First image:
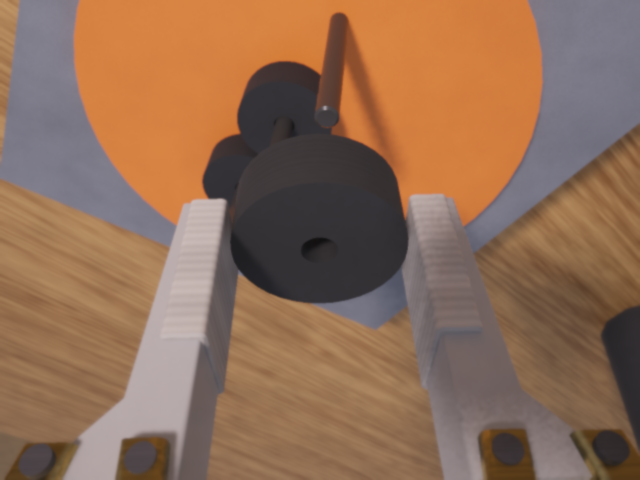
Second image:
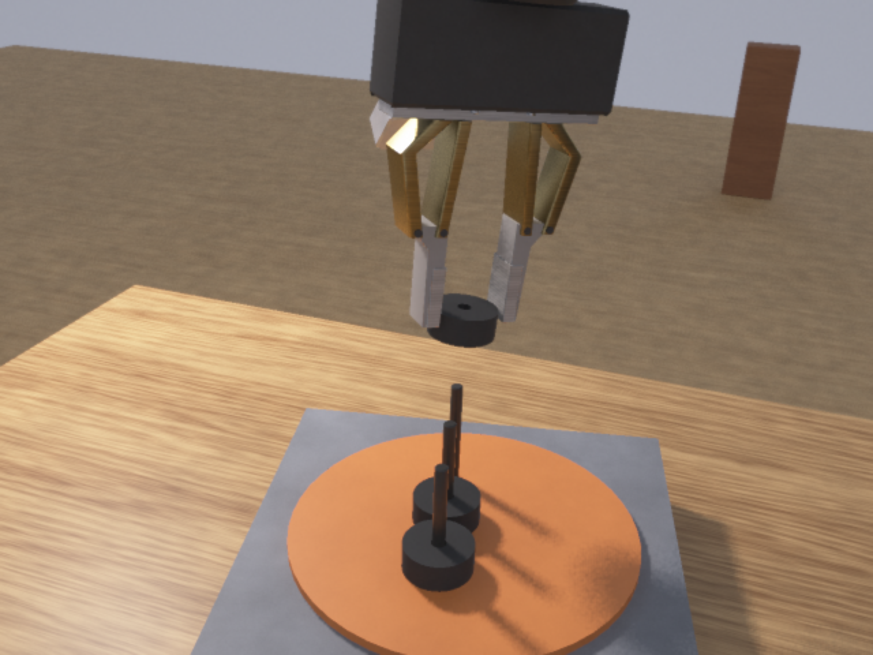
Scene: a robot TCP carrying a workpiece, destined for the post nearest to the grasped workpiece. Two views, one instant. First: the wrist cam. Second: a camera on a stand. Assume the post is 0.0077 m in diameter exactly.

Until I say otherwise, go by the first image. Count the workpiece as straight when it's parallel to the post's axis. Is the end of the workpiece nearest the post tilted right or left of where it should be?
left
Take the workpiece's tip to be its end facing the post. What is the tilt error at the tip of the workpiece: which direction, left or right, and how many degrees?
Left, 6°
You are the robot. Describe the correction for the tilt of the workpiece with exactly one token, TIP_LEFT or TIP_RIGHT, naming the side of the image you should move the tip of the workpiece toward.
TIP_RIGHT
